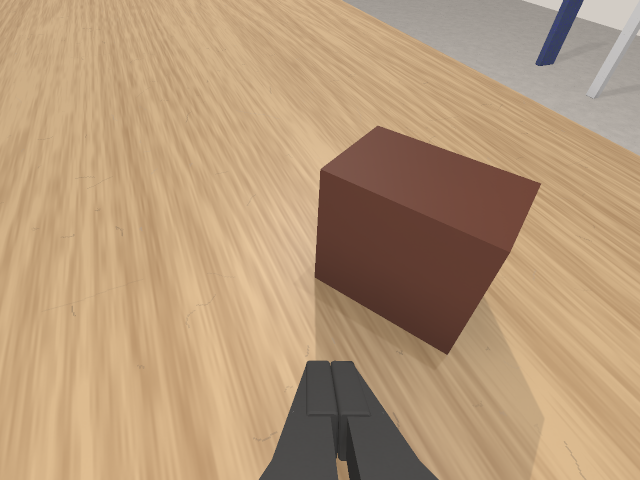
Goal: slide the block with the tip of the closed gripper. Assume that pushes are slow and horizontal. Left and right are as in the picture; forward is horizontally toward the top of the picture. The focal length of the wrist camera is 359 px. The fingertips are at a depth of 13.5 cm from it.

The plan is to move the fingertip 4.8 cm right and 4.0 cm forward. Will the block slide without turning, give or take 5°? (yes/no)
no
